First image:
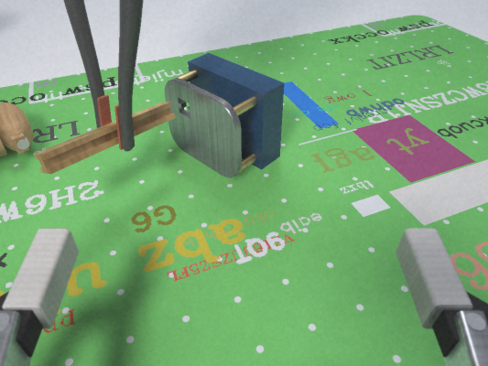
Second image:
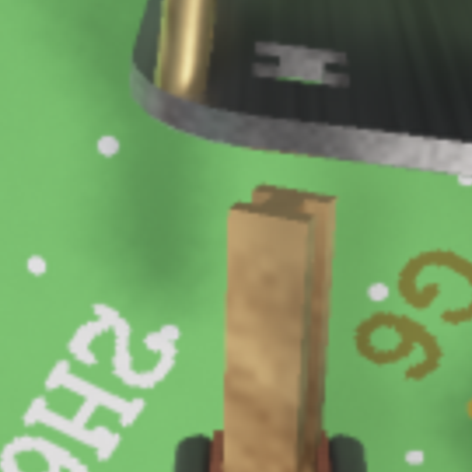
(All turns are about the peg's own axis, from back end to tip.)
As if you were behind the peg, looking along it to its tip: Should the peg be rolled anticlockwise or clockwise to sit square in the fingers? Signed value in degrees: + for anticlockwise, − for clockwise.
-22

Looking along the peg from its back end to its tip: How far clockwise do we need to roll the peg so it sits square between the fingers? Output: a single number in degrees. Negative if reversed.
22

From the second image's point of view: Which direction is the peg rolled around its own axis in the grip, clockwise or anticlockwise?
Clockwise
